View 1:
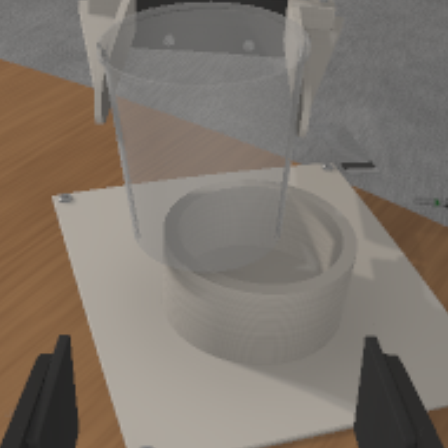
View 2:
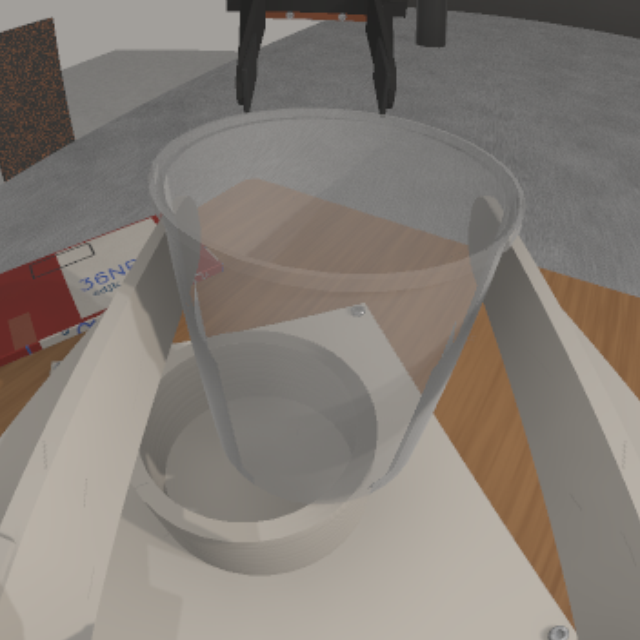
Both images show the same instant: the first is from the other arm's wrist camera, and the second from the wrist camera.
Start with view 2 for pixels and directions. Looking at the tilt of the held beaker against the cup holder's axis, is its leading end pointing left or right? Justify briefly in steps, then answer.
Leading end at (318, 416)
50 mm back along its center line: (330, 272)
If it were straight, that would be at (312, 277)
The difference has a component of 19.2 px right
At about 4.95 px/mm, that's 19.2 / 4.95 = 3.9 mm
Its top leans asin(3.9 / 50) = 4° that way, so its leading end points left
So: left
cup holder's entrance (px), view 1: (261, 231)
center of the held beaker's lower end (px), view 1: (207, 224)
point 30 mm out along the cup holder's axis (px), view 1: (270, 162)
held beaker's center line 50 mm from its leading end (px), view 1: (205, 104)
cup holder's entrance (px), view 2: (245, 421)
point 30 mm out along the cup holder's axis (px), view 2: (228, 352)
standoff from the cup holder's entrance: 2.3 mm
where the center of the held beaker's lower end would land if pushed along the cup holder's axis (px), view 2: (318, 420)
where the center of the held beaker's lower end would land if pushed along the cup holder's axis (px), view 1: (207, 229)
